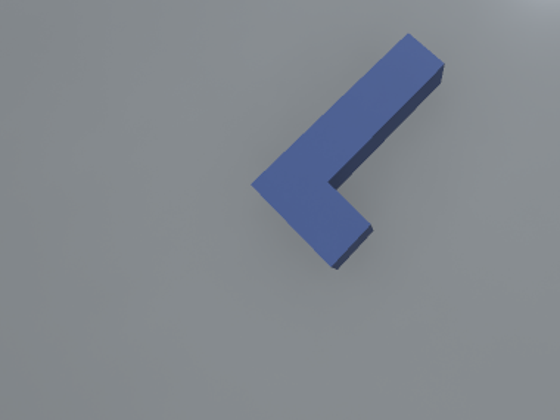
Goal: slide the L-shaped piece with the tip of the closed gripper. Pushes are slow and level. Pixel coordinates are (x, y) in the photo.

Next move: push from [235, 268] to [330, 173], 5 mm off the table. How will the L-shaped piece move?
It slides along with almost no turn.
